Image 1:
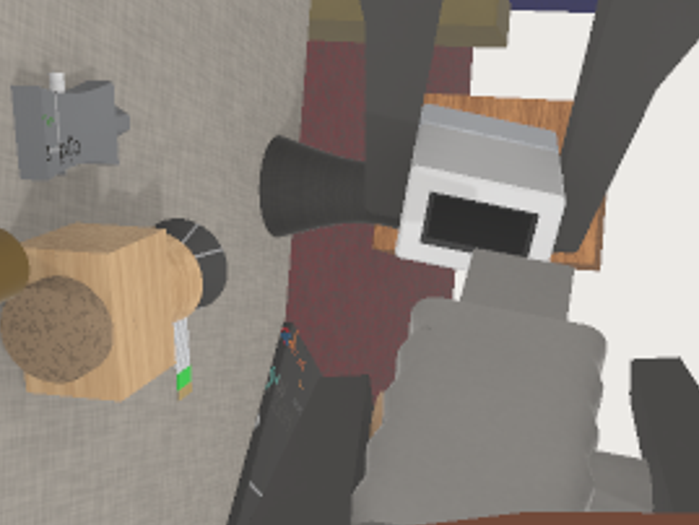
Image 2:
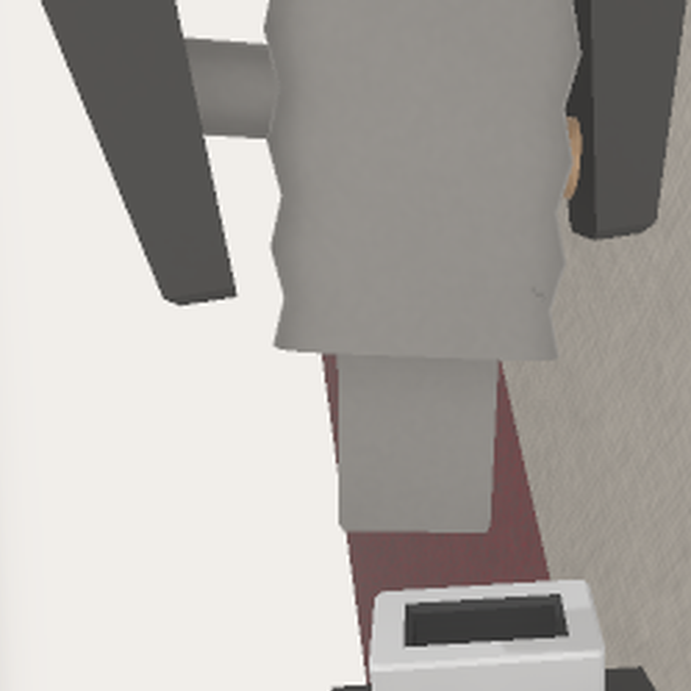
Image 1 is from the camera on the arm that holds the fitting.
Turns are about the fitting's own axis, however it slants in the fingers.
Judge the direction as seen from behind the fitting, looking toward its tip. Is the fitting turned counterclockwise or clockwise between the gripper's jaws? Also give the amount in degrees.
clockwise, 10°
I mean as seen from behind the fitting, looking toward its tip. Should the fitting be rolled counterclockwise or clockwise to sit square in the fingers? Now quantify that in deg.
counterclockwise, 10°
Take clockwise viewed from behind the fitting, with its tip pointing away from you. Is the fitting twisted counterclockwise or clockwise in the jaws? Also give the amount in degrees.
clockwise, 10°
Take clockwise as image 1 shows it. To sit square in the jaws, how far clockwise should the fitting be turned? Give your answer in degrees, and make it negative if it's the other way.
-10
